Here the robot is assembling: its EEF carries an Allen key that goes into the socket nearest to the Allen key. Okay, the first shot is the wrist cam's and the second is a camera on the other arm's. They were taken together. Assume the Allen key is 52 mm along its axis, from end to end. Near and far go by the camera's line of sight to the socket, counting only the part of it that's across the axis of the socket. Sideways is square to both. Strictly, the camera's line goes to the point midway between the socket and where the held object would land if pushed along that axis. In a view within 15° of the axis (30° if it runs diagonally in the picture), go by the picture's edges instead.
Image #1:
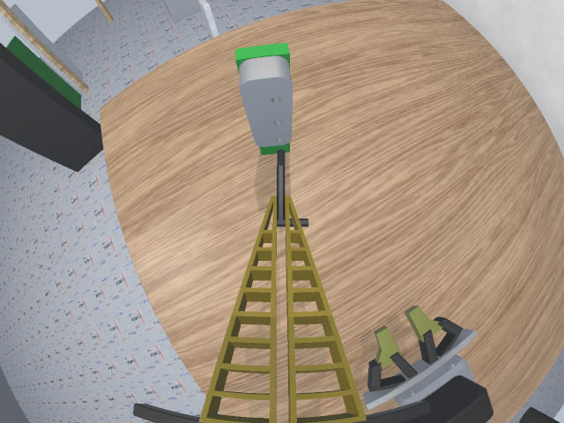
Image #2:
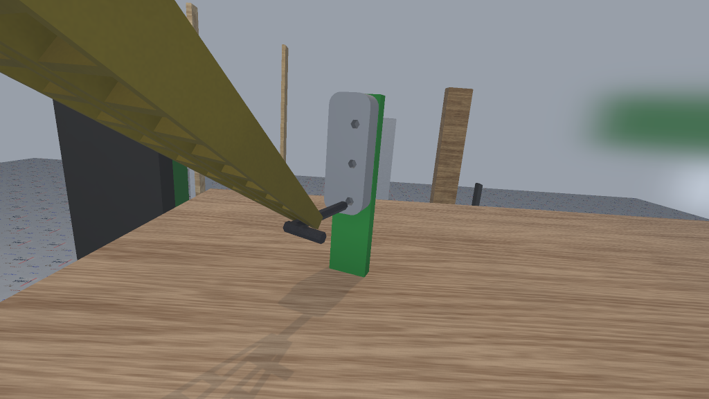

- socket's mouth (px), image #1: [279, 139]
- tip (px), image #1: [280, 150]
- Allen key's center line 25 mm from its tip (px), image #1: [280, 185]
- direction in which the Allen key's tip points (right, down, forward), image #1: [0.00, -0.98, 0.17]
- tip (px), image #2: [344, 205]
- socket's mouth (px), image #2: [349, 201]
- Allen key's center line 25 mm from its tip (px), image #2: [320, 215]
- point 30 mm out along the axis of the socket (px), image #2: [328, 213]
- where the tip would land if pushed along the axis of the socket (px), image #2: [349, 202]
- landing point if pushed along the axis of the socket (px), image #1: [279, 140]
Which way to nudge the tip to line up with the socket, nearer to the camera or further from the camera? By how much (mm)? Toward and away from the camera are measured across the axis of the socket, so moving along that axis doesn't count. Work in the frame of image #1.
0.5 mm nearer
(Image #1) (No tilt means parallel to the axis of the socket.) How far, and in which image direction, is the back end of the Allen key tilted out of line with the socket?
6° to the left
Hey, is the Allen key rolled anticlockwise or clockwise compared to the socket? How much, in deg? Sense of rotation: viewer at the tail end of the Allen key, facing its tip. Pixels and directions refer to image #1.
Can't tell exactly from this view: probably between 26 degrees clockwise and 3 degrees anticlockwise. A closer look or another angle would help.
